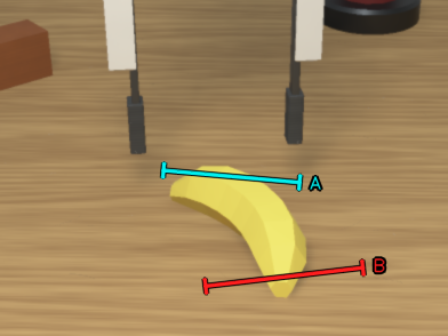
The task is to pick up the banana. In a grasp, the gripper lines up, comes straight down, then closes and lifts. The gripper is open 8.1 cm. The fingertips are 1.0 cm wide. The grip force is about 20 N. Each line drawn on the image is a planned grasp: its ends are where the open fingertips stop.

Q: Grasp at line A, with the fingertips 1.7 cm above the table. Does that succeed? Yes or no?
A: No
